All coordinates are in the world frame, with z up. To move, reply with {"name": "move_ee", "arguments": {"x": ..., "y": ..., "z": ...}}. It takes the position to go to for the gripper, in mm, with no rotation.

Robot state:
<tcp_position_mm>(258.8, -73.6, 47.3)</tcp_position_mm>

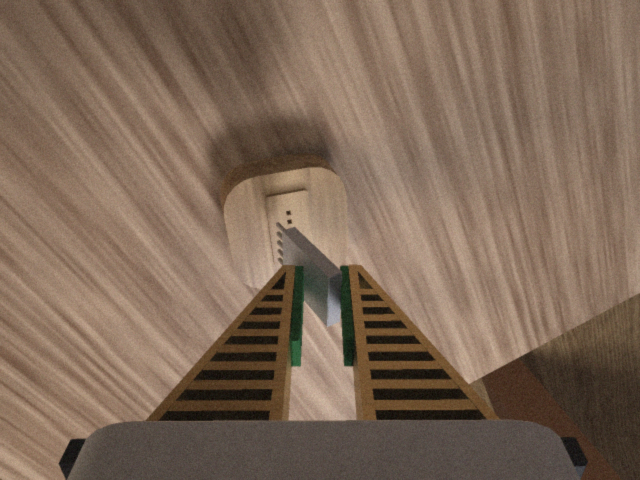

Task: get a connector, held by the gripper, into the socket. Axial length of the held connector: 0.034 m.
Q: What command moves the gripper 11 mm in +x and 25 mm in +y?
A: {"name": "move_ee", "arguments": {"x": 269.8, "y": -48.6, "z": 47.3}}
